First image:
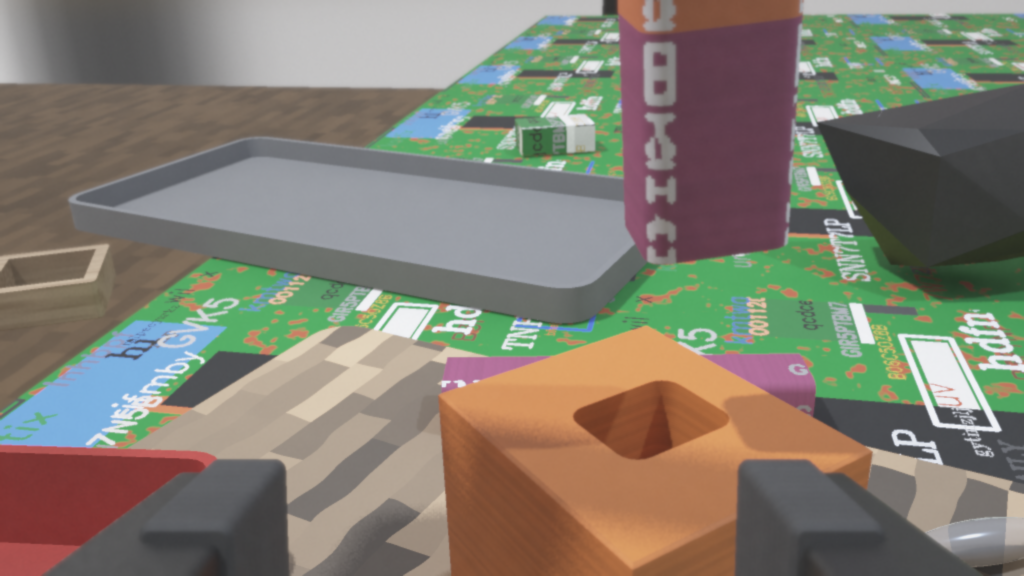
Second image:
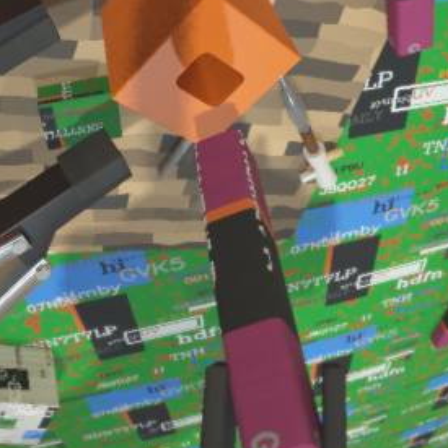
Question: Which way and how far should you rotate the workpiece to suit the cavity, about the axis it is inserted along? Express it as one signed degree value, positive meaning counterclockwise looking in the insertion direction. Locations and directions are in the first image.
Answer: +25°

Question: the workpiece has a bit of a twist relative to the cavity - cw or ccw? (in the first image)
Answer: cw

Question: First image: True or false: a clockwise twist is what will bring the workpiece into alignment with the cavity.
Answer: False

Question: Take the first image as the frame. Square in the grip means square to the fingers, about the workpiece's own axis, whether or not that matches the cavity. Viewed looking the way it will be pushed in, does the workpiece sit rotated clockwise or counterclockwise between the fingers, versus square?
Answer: counterclockwise

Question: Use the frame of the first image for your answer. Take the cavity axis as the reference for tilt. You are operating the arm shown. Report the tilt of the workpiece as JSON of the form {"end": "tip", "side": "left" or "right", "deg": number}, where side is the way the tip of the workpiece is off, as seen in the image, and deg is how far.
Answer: {"end": "tip", "side": "right", "deg": 2}

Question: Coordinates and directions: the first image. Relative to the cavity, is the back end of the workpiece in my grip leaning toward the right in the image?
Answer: No

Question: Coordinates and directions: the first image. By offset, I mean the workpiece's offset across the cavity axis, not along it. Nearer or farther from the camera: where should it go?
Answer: farther

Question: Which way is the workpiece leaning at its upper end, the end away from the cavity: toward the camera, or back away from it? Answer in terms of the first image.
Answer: Toward the camera

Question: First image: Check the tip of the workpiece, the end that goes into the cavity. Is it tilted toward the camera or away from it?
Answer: Away from it

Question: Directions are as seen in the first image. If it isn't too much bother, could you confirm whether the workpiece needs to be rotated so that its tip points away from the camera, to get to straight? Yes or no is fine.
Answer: No

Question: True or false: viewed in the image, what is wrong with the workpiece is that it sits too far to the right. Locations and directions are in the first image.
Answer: True

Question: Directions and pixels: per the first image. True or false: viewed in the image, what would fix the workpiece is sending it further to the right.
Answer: False

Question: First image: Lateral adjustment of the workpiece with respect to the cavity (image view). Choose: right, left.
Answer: Left
